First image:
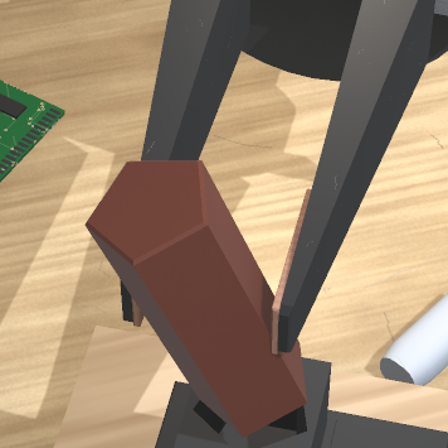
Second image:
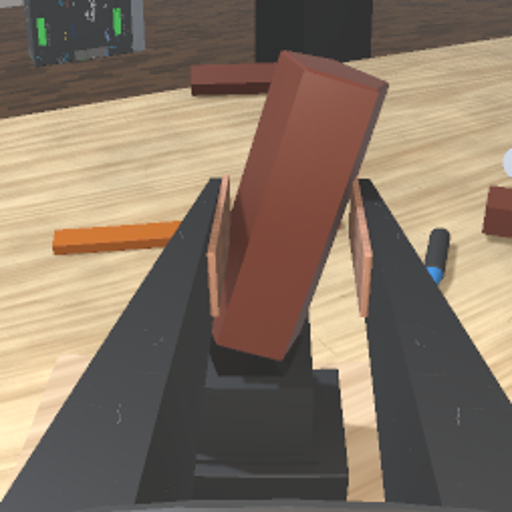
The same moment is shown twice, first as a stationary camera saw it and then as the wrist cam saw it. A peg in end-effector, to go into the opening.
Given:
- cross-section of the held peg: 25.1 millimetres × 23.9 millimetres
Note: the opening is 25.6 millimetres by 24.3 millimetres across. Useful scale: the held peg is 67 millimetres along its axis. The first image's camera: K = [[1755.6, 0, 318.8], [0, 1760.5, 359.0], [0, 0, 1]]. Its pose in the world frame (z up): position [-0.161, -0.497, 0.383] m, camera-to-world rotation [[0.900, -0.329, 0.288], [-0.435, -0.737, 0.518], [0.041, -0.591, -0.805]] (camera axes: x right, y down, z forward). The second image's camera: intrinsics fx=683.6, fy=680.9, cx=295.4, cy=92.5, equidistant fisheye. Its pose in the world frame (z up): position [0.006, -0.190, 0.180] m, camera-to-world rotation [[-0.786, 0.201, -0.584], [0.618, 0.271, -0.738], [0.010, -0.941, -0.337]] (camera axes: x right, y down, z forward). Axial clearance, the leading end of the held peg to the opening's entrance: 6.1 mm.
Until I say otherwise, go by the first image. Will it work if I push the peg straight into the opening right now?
Not yet. Tilt the peg's top 18.1° right and 4.0° farther from the camera, pivoting on its tip. Shift the peg 0.6 mm left and 0.7 mm closer to the camera. Then slide it straight in.
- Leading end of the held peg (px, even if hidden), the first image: (257, 385)
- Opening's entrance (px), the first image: (254, 404)
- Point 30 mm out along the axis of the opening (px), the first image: (255, 321)
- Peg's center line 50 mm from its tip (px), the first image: (179, 255)
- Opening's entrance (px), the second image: (252, 346)
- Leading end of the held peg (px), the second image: (250, 330)
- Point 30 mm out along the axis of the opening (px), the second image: (249, 246)
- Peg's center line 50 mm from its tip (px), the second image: (314, 142)
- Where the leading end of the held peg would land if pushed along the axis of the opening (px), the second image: (250, 349)
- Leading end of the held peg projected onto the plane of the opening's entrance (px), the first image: (256, 402)

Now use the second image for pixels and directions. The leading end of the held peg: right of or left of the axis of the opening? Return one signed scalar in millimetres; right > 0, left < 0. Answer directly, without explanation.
-0.5
